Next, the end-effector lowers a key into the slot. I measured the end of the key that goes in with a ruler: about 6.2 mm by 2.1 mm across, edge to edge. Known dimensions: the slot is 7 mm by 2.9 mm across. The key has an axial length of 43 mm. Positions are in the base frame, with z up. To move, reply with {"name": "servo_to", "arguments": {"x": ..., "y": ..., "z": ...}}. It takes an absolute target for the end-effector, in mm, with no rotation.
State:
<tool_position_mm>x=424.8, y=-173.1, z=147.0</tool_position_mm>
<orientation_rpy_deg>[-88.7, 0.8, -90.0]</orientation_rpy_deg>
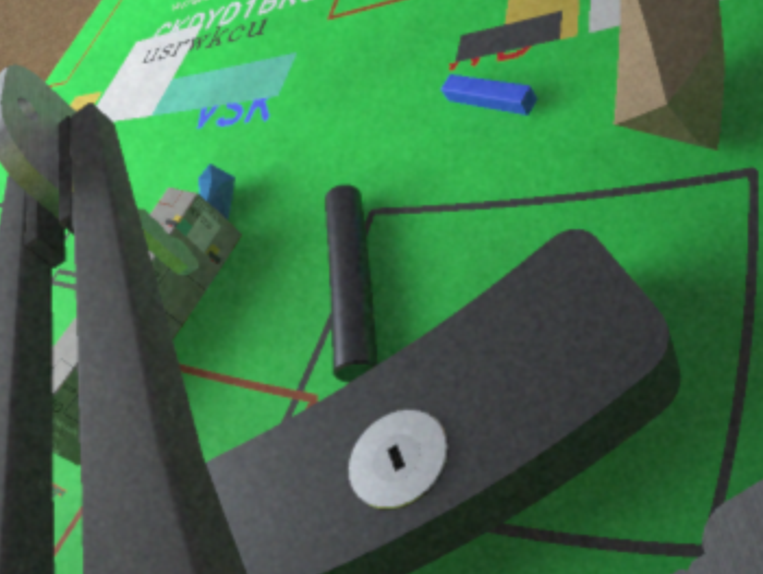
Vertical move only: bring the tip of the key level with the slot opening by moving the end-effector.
{"name": "servo_to", "arguments": {"x": 424.8, "y": -173.1, "z": 60.3}}
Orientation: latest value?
[-88.7, 0.8, -90.0]
